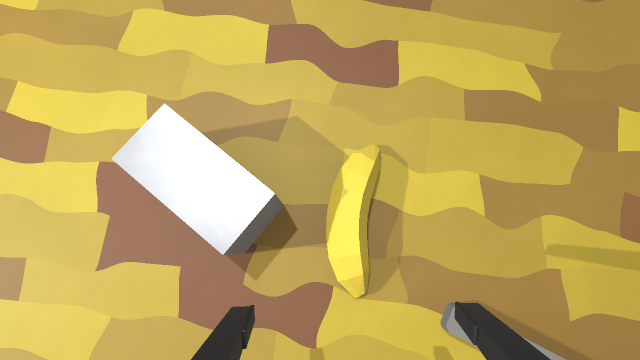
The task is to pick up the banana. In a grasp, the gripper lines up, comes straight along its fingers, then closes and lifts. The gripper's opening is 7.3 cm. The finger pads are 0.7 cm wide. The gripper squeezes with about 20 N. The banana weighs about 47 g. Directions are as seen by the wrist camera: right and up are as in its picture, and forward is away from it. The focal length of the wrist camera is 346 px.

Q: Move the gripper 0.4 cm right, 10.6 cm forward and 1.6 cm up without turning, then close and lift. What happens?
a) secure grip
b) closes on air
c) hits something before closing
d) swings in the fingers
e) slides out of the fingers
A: b
